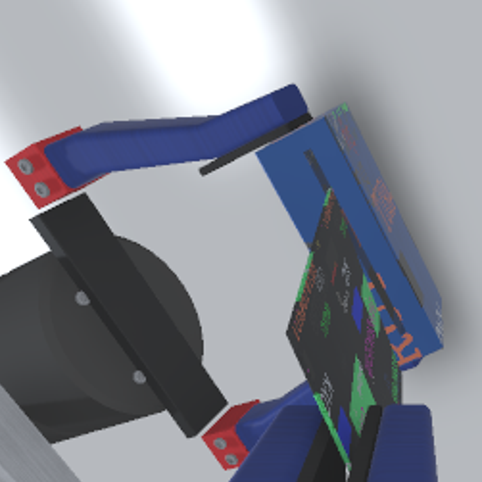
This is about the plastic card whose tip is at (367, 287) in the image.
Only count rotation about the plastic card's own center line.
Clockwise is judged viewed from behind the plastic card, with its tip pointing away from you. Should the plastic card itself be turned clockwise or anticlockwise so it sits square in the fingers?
Clockwise

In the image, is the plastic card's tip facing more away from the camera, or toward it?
Away

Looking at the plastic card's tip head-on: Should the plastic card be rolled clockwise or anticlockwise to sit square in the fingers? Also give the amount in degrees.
Anticlockwise, 16°
